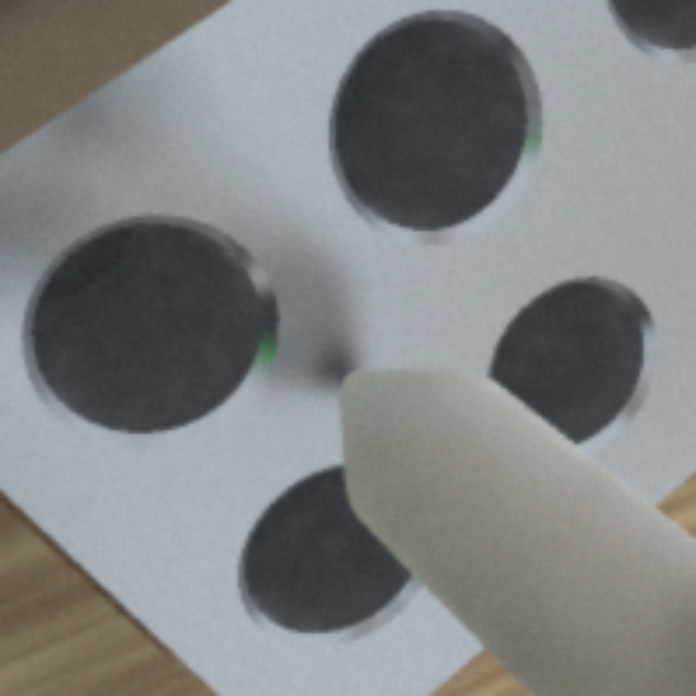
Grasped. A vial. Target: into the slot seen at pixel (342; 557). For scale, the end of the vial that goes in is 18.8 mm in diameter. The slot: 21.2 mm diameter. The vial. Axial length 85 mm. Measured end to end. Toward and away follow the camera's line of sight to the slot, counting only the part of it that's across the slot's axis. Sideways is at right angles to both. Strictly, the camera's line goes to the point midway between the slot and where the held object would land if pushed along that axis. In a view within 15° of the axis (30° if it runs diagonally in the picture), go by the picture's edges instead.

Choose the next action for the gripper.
Move the vial 0.0140 m down in the image and 0.0164 m away from the camera. Then push it straight in.

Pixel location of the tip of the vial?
(360, 390)

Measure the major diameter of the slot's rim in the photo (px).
193

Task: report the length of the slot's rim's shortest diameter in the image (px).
150

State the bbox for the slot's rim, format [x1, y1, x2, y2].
[249, 472, 428, 638]

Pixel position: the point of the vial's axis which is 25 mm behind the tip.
(478, 495)

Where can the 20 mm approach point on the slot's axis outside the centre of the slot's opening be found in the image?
(426, 646)

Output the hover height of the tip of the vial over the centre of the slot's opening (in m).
0.0028

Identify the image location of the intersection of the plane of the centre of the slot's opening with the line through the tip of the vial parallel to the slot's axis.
(348, 379)
